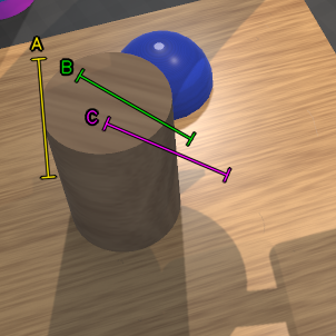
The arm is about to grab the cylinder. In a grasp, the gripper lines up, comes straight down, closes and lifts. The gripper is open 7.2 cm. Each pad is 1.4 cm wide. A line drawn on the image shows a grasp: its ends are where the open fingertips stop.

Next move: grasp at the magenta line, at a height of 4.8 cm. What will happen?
A finger hits the cylinder on the way in.
